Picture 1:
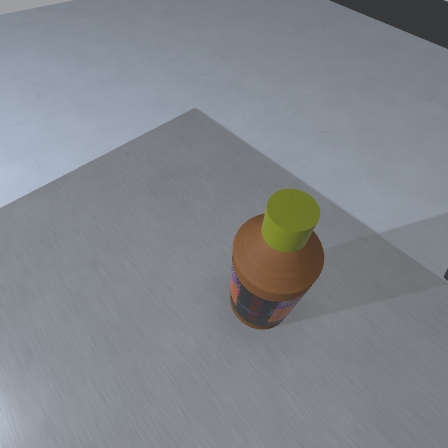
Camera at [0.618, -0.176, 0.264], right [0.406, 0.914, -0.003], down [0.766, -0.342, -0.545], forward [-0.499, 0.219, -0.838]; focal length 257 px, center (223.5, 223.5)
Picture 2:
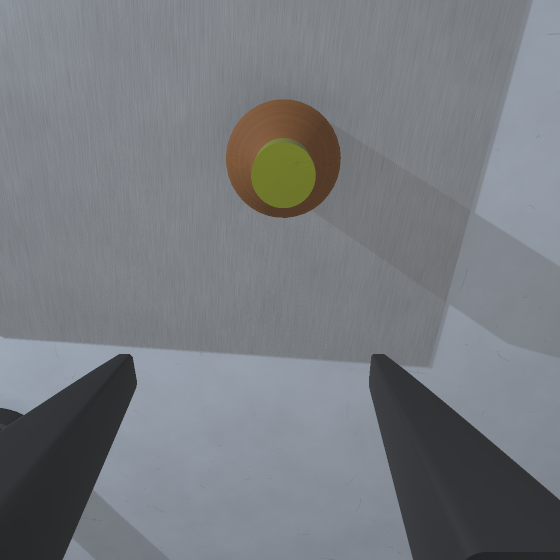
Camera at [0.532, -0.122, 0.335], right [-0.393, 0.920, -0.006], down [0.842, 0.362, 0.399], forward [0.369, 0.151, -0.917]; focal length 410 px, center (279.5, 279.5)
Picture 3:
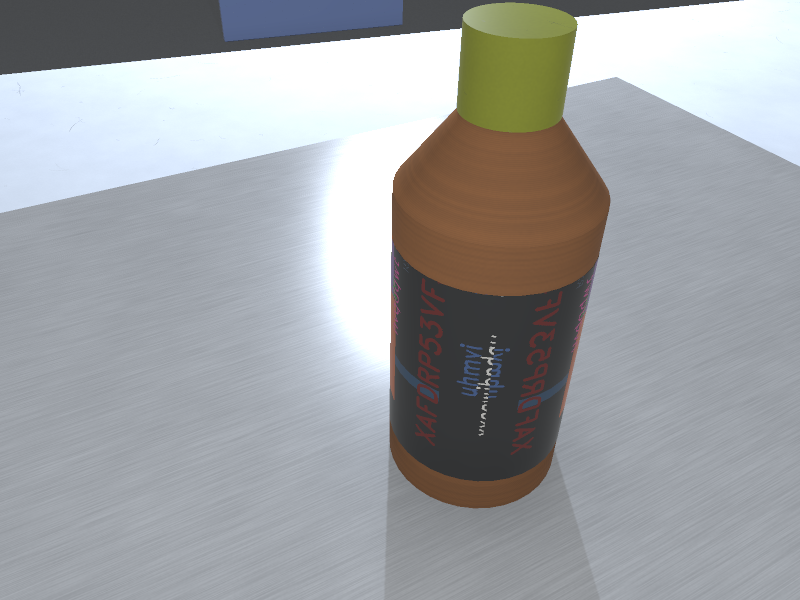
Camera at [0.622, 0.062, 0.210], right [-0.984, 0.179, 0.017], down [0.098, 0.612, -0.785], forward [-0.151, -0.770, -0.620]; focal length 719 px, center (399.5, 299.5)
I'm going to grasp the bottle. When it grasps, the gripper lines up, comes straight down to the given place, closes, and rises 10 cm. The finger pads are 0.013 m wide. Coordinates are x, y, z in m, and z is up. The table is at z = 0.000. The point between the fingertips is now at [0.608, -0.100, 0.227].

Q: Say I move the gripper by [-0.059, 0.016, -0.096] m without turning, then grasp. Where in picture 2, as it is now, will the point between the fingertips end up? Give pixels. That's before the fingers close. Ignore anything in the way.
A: [341, 168]

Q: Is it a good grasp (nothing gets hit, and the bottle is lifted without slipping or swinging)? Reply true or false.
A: false

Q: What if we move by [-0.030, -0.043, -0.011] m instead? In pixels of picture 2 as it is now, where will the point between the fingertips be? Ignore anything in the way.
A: [157, 223]

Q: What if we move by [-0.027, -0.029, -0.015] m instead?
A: [202, 245]

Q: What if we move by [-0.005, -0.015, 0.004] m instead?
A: [210, 346]
